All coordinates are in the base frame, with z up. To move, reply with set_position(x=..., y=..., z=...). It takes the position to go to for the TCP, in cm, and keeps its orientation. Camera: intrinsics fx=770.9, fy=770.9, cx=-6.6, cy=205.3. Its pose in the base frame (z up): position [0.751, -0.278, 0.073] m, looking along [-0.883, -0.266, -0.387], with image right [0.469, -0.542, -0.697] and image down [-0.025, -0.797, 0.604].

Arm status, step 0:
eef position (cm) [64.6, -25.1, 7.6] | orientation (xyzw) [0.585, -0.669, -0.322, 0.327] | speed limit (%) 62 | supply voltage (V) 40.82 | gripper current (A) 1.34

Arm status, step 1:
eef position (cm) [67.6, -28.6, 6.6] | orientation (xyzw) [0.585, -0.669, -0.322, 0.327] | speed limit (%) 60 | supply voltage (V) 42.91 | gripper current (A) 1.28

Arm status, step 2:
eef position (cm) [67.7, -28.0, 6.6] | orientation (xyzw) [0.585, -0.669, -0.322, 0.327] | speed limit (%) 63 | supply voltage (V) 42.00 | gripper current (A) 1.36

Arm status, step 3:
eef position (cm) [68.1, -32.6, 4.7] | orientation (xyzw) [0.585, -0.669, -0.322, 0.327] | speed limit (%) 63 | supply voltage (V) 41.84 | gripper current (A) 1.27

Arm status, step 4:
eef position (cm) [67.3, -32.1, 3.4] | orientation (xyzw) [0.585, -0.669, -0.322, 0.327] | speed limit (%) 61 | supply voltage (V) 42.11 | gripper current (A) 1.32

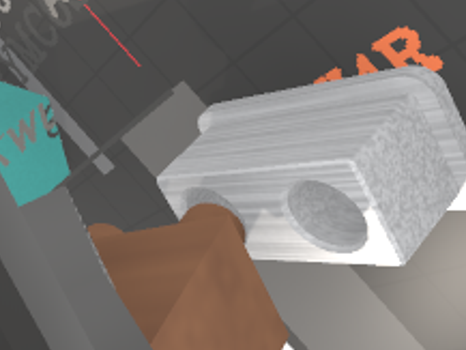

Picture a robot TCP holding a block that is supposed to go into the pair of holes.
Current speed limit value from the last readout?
61%
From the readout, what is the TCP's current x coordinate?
67.3 cm
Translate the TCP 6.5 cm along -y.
set_position(x=67.3, y=-38.6, z=3.4)
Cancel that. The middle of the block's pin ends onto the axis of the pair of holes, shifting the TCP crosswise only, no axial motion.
set_position(x=68.8, y=-32.1, z=3.4)
